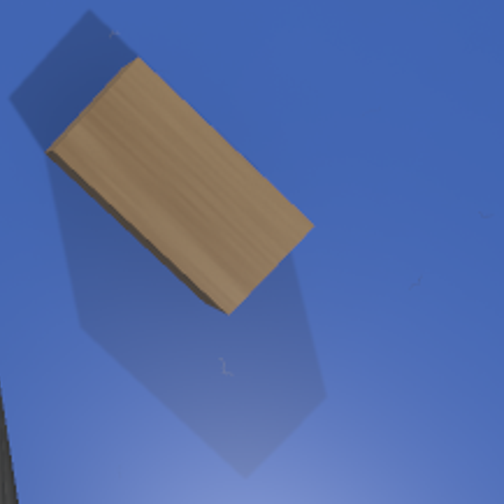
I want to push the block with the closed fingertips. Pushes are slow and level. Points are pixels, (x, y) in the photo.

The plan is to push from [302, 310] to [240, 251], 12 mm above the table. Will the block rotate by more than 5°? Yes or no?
No
